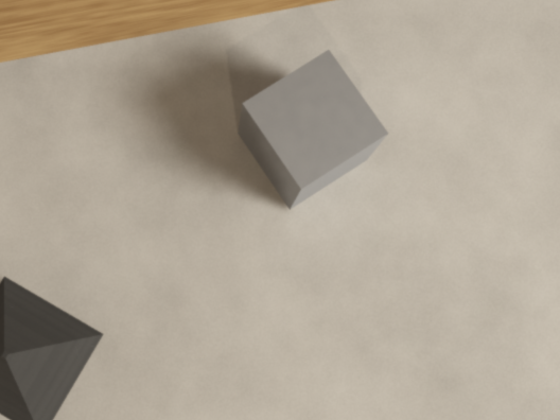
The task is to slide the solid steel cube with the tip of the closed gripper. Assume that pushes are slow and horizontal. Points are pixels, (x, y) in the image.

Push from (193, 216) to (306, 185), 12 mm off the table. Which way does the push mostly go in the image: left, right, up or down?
right

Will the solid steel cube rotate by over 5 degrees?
Yes.
